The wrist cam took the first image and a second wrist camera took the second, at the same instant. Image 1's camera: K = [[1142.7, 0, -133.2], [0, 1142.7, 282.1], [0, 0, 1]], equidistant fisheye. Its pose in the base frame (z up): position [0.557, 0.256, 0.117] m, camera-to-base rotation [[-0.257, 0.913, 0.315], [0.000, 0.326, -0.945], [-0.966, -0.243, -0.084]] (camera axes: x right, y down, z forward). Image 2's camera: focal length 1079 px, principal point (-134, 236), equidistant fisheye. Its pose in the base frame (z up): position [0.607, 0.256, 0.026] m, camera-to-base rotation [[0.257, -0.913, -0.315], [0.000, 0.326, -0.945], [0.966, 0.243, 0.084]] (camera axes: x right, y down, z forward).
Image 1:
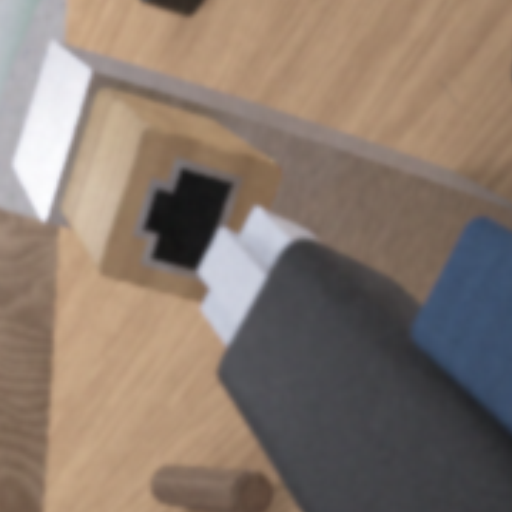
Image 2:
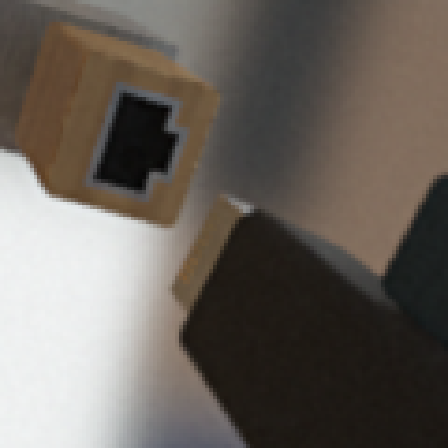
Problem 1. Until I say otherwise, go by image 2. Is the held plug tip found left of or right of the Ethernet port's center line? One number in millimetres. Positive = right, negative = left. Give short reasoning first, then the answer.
Tip at (219, 252), Ethernet port at (132, 143)
Gap along the axis ≈ 31.0 mm
Pushed straight in, it lands at (148, 172)
Its miss has a component of 17.8 px right
Scale that way ≈ 7.32 px/mm
Offset = 17.8 / 7.32 = 2.4 mm
So: 2.4

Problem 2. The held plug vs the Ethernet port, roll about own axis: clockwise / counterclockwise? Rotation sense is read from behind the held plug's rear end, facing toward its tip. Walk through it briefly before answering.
Across its tip, its midline runs from (195, 300) to (244, 203)
Matched to the Ethernet port, that would run from (201, 303) to (237, 201)
So it's rolled about 8° clockwise
So: Clockwise

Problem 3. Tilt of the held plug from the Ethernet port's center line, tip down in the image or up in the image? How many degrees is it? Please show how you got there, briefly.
Tip at (219, 252)
30 mm back along its center line: (325, 363)
If it were straight, that would be at (328, 379)
The difference has a component of 16.4 px up in the image
At about 11.4 px/mm, that's 16.4 / 11.4 = 1.4 mm
Its rear end leans asin(1.4 / 30) = 3° that way, so its tip points down in the image
So: 3° down

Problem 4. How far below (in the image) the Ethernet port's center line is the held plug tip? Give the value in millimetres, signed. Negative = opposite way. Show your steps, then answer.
Tip at (219, 252), Ethernet port at (132, 143)
Gap along the axis ≈ 31.0 mm
Pushed straight in, it lands at (148, 172)
Its miss has a component of 29.4 px down in the image
Scale that way ≈ 7.4 px/mm
Offset = 29.4 / 7.4 = 4.0 mm
So: 4.0
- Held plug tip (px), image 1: (254, 268)
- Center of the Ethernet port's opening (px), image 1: (191, 220)
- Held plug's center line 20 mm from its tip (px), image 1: (329, 355)
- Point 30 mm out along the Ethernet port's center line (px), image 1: (269, 303)
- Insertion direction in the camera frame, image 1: [0.00, -0.33, 0.95]
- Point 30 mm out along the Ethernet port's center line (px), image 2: (199, 213)
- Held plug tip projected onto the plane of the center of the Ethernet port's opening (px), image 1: (175, 189)

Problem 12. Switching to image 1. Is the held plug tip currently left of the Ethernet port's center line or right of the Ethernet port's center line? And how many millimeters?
2.4 mm left

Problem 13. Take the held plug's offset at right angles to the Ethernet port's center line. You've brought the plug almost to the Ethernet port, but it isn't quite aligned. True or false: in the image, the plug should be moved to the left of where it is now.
False
